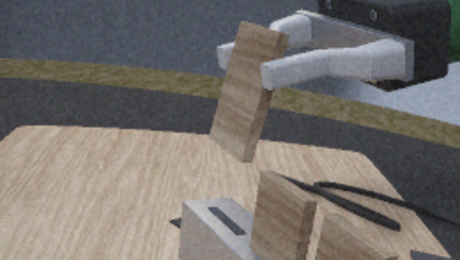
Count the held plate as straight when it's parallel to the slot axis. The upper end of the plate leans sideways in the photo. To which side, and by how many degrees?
Right, 8°

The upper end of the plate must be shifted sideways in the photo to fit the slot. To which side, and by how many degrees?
Left, 8°

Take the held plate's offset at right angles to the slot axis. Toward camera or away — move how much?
4.7 mm toward the camera.

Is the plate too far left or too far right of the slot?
left

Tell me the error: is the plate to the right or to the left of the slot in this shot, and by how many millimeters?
To the left, 2.5 millimeters
